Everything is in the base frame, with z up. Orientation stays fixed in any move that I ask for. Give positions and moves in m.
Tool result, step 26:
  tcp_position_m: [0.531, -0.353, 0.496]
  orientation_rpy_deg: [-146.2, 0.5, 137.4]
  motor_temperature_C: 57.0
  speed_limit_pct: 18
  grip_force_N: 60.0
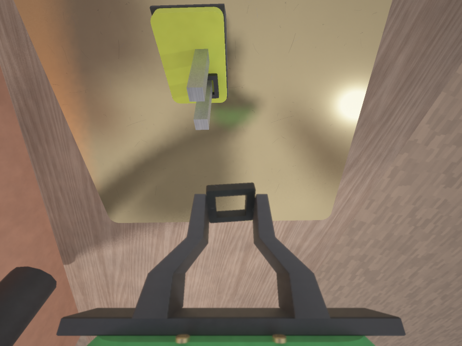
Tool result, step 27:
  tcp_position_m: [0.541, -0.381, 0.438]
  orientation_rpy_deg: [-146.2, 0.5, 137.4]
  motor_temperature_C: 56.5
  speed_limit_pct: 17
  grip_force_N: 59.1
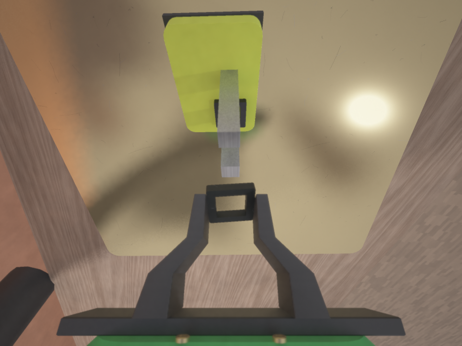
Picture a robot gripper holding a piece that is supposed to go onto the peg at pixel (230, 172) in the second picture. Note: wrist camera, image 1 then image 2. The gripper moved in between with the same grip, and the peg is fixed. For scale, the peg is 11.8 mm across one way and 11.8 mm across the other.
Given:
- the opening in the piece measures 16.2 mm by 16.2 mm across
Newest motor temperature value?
56.5 C
